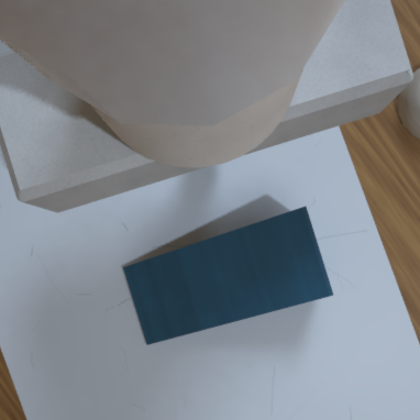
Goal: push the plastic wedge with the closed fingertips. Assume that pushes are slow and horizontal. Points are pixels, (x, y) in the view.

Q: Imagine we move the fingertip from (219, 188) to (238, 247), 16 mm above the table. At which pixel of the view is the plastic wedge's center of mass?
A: (246, 272)

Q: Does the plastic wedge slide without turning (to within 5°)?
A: Yes
